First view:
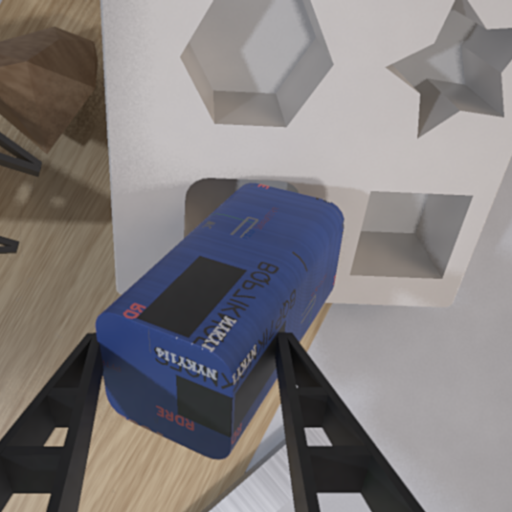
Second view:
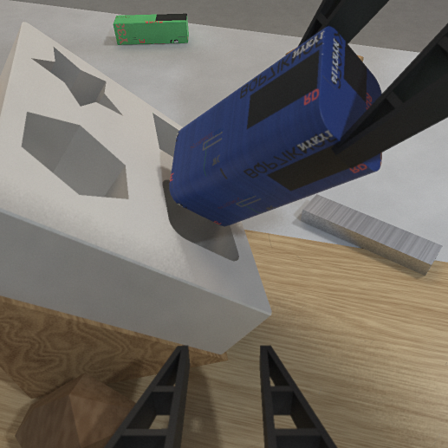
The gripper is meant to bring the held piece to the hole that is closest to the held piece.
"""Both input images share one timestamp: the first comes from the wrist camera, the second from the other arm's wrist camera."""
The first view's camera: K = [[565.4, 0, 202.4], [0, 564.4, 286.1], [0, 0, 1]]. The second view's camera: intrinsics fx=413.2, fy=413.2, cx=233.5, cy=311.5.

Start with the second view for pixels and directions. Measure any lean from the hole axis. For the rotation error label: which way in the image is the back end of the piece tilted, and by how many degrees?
Right, 16°

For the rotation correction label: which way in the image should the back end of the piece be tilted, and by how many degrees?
Left, 16°
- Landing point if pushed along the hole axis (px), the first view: (281, 223)

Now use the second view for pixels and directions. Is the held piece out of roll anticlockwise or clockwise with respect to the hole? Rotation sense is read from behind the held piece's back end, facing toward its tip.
Anticlockwise

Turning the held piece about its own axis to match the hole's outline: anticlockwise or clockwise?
Clockwise
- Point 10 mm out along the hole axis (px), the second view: (214, 205)
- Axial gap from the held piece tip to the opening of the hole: 12.6 mm
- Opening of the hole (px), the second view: (201, 220)
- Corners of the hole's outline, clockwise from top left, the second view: (160, 174), (225, 210), (242, 265), (171, 232)
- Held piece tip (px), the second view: (206, 178)

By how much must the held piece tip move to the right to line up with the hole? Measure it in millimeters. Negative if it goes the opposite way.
11.2

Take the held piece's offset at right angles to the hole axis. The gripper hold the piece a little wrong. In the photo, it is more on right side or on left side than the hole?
Left side
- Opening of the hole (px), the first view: (239, 230)
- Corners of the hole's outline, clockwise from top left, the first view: (185, 176), (304, 181), (287, 277), (182, 273)

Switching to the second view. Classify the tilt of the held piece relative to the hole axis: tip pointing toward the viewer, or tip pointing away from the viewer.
Away

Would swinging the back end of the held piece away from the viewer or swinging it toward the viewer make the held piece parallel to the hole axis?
Away

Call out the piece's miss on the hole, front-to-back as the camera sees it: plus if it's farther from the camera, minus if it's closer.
+10.8 mm

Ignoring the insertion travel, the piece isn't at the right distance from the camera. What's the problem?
It's too far from the camera.
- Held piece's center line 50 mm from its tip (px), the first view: (218, 321)
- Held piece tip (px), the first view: (285, 241)
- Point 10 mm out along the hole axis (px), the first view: (241, 244)
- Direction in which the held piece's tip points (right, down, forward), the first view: [0.49, -0.52, 0.70]
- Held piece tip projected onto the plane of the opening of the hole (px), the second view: (190, 197)
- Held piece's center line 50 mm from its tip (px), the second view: (286, 137)

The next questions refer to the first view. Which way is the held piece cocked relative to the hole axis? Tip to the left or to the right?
Right

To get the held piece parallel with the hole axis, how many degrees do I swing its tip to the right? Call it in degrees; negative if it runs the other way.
-29
